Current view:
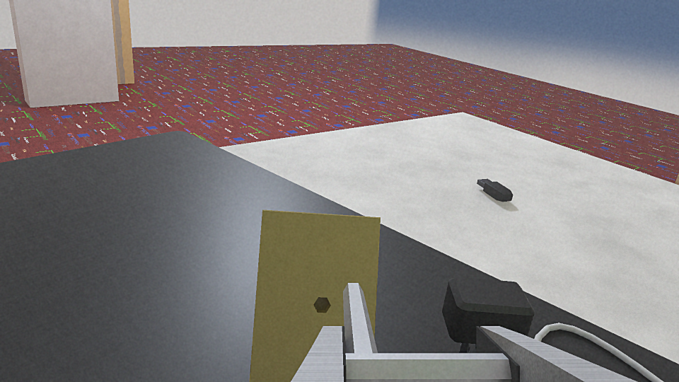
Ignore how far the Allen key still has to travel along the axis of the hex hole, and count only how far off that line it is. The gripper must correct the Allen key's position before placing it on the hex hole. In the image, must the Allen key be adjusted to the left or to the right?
To the left
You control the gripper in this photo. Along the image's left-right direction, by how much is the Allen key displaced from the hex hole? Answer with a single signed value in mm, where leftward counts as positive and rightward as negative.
-9 mm
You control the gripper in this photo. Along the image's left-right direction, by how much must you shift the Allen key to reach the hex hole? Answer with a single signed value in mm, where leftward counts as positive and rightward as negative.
+9 mm
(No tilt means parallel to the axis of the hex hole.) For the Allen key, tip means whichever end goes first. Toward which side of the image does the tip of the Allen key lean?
Right
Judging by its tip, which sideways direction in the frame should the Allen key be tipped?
Left
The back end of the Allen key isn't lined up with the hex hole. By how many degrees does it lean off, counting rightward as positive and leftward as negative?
-5°
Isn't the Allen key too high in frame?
Yes
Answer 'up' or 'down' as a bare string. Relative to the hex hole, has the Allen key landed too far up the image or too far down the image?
up
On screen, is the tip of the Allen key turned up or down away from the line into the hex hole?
up
